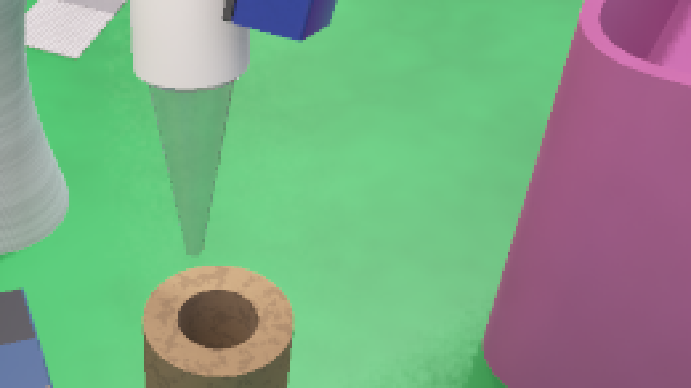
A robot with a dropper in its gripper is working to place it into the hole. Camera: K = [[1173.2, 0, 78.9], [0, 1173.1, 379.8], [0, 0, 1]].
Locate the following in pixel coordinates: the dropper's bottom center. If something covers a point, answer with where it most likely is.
(194, 251)
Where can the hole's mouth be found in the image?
(217, 318)
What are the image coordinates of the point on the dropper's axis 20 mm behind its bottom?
(191, 126)
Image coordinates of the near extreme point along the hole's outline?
(217, 349)
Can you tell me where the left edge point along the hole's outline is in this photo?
(177, 317)
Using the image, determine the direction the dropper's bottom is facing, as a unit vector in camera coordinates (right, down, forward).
[0.07, 0.79, 0.61]
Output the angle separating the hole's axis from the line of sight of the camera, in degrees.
43
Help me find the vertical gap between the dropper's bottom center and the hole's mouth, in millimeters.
13
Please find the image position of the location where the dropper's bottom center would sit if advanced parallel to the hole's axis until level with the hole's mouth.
(193, 313)
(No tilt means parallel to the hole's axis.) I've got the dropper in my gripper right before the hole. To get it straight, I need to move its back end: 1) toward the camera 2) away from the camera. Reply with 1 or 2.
1
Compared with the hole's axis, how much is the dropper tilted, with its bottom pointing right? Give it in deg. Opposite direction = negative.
2
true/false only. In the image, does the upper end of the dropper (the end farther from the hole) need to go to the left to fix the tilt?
false
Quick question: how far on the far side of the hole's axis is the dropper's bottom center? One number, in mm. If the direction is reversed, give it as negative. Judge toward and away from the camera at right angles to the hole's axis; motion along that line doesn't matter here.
1
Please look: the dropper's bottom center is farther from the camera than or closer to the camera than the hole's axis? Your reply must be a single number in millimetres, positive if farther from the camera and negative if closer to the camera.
1
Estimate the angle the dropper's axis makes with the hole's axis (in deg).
13
